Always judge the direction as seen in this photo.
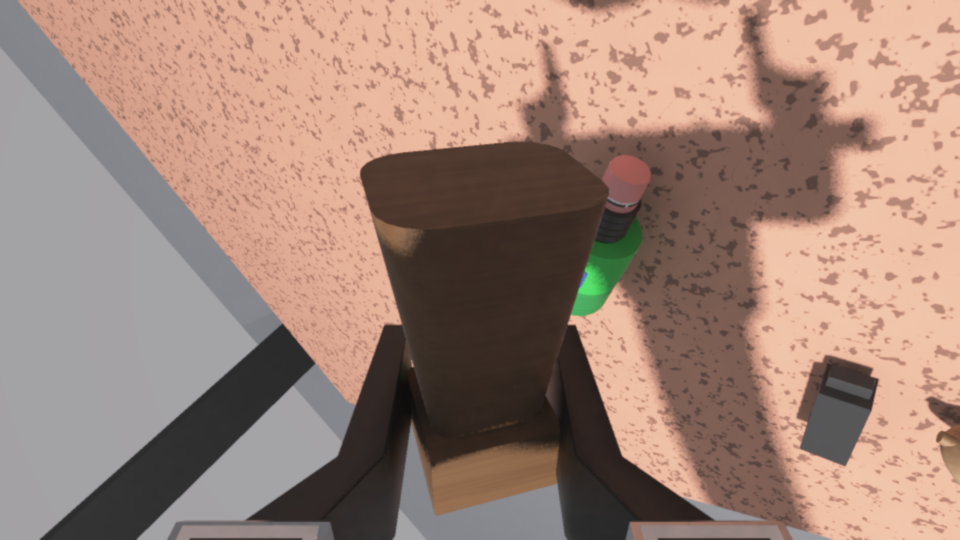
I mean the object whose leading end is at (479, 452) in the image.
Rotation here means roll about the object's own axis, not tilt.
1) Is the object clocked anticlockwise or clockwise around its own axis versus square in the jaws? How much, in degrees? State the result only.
anticlockwise, 17°

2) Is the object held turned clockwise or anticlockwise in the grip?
anticlockwise
